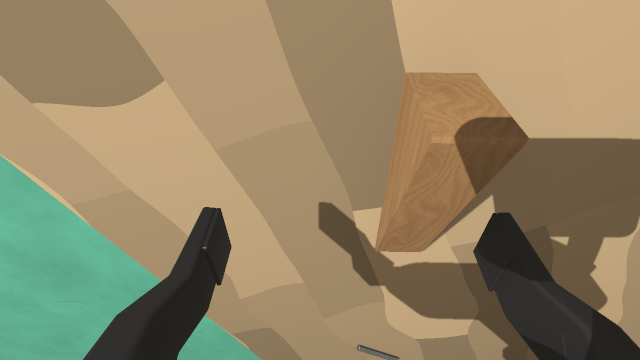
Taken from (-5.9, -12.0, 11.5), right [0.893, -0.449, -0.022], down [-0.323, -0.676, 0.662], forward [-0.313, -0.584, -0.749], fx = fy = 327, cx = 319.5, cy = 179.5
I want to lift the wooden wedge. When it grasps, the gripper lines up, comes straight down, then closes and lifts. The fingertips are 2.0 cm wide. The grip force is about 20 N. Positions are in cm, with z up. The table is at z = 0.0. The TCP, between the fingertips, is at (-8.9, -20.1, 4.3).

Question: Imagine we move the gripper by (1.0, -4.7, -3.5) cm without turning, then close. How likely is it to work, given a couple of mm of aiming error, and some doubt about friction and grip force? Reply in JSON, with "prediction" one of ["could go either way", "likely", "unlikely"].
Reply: {"prediction": "likely"}

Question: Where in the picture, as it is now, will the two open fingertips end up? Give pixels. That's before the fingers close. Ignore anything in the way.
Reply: (318, 223) and (493, 227)
